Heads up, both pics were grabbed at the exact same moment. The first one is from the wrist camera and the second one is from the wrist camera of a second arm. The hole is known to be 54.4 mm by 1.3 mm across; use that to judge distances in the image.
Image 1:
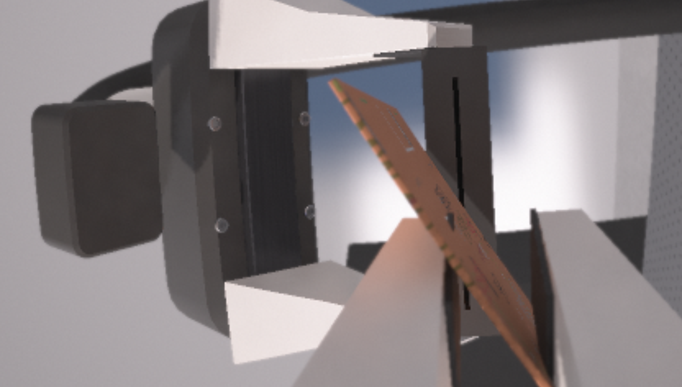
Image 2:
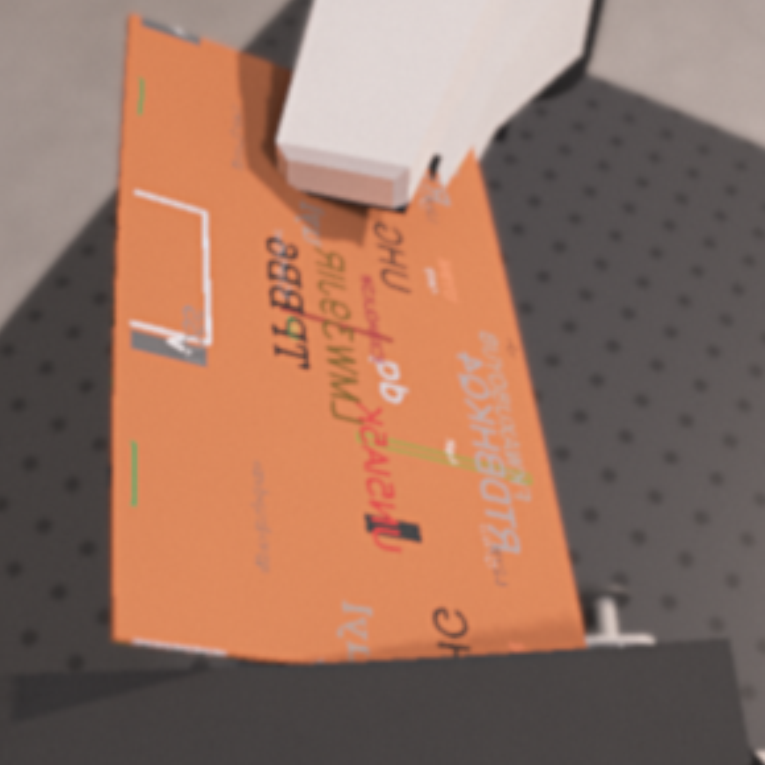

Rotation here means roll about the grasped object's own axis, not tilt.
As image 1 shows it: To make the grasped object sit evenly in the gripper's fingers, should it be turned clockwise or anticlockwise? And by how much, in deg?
clockwise, 31°

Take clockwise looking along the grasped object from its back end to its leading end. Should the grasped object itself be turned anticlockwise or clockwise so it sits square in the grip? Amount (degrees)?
clockwise, 31°
